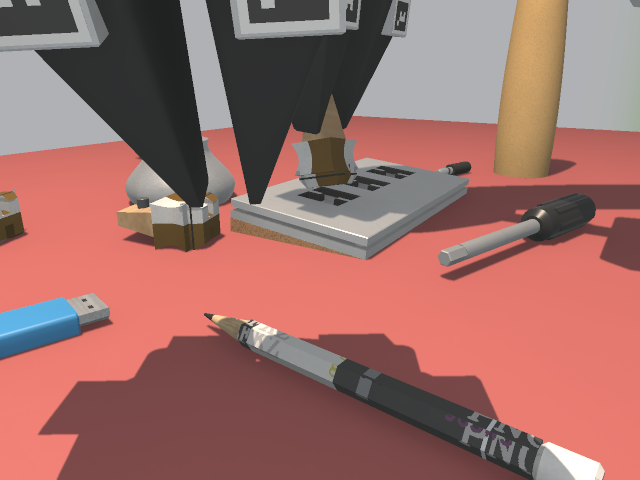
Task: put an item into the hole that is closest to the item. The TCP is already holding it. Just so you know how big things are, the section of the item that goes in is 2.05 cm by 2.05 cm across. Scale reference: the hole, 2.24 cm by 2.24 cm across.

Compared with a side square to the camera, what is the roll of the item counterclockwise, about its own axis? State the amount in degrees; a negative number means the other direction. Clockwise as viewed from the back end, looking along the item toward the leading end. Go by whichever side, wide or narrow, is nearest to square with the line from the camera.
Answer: -27
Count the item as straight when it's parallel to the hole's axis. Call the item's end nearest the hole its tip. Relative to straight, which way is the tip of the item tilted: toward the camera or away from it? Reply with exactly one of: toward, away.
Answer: toward
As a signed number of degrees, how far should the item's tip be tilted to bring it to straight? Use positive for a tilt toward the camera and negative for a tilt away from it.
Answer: -16°
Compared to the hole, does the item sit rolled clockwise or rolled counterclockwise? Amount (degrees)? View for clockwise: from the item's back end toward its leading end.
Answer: 4° counterclockwise
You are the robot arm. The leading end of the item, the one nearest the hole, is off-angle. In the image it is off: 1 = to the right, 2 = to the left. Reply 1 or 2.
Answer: 1
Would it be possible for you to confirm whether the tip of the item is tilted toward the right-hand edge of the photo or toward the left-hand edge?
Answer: It is tilted toward the right-hand edge.
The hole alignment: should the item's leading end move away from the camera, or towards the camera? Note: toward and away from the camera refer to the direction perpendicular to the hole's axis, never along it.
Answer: Away
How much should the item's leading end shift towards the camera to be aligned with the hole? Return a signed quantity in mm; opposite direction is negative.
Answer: -12.6
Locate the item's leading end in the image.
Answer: (329, 185)
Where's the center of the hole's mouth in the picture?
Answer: (329, 195)
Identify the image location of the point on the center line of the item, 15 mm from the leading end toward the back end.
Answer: (326, 154)
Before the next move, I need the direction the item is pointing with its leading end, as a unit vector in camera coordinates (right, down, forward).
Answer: [0.11, 0.99, 0.08]
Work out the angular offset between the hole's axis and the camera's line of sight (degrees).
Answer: 74
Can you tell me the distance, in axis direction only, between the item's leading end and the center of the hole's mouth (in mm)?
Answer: 8.7
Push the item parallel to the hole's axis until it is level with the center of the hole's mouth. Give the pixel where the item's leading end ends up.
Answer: (328, 202)
